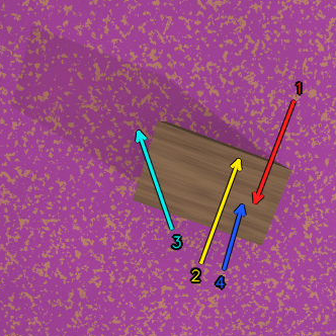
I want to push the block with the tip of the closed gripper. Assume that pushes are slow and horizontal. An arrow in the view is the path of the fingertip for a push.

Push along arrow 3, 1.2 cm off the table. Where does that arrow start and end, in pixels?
From [171, 228] to [138, 132]

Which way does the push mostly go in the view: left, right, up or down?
up

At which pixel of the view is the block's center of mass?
[212, 180]

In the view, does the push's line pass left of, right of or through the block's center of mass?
Left of it

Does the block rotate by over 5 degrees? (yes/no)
yes
